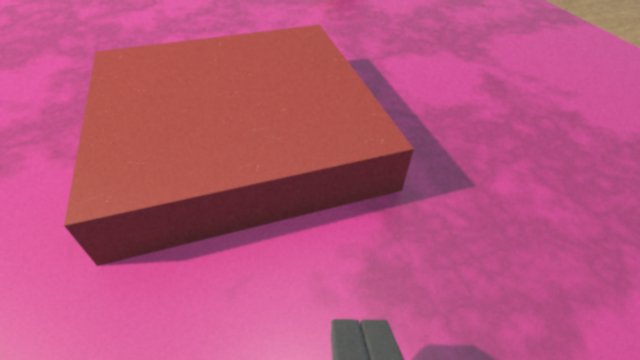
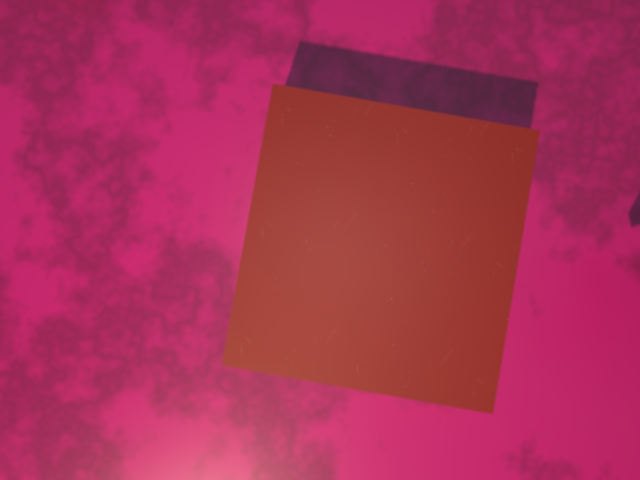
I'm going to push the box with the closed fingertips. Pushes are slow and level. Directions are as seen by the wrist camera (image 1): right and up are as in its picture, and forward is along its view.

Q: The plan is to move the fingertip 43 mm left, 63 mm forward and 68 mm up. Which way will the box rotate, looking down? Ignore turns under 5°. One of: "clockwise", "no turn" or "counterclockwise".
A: no turn

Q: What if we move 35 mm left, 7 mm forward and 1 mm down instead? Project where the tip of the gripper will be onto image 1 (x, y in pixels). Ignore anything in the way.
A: [244, 323]

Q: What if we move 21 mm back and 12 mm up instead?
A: [368, 317]

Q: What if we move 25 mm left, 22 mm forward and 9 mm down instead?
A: [280, 332]
